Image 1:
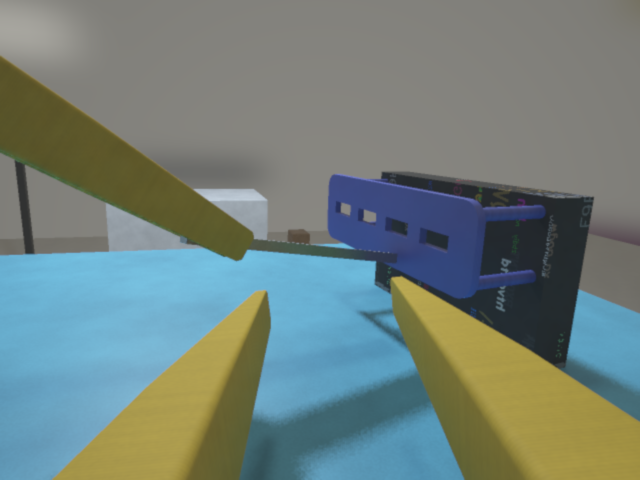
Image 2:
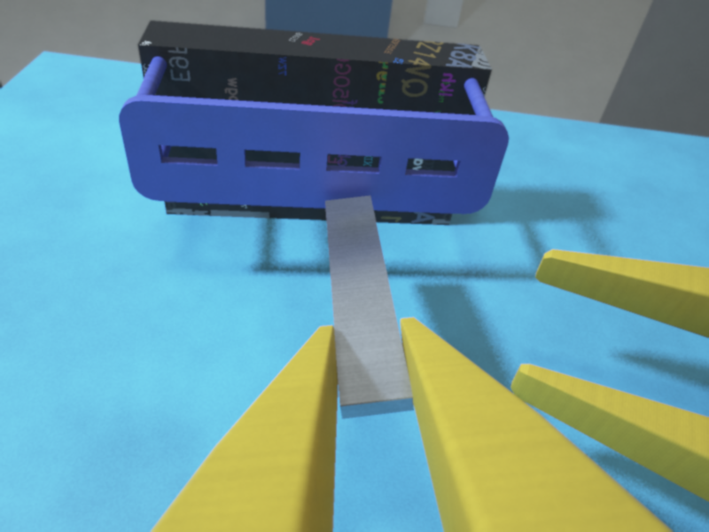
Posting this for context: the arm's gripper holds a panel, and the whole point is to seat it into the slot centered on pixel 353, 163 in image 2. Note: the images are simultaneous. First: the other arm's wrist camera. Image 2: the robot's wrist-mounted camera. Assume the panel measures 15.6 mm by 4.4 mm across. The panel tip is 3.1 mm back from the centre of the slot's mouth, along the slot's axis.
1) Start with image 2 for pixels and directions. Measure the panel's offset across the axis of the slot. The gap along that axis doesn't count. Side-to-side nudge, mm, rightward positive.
3 mm
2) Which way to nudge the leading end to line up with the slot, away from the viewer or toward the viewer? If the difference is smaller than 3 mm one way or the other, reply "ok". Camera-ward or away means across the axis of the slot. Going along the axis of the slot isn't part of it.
Toward
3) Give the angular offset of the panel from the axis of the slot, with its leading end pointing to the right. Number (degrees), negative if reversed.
-2
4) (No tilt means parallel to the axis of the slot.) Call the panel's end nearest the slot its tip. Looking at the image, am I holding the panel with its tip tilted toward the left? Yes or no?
Yes
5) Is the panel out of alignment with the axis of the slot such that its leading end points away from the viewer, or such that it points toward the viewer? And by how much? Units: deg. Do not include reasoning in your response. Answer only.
Away, 9 deg
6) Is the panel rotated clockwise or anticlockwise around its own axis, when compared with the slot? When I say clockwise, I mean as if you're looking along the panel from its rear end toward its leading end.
Anticlockwise
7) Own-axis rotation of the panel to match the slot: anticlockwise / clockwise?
Clockwise
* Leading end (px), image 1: (387, 257)
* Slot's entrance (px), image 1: (396, 227)
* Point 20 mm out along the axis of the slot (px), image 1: (357, 229)
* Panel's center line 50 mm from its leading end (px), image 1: (286, 247)
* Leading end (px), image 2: (348, 203)
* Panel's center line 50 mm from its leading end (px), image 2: (360, 291)
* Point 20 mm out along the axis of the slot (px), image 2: (357, 201)
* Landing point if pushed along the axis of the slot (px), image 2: (348, 198)
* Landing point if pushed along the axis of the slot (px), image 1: (393, 256)
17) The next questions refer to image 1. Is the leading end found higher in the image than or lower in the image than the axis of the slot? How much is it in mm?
Lower, 13 mm
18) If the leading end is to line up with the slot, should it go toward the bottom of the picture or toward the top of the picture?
Up
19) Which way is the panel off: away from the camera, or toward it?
away
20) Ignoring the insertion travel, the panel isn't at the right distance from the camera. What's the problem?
It's too far from the camera.
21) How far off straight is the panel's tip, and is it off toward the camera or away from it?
3°, away from the camera
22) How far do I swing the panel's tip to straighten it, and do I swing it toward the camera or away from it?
3°, toward the camera
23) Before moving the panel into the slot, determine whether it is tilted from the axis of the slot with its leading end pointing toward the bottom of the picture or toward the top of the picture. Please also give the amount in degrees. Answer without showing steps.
Down, 9 deg
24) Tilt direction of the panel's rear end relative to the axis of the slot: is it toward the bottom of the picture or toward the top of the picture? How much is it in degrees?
Up, 9 deg
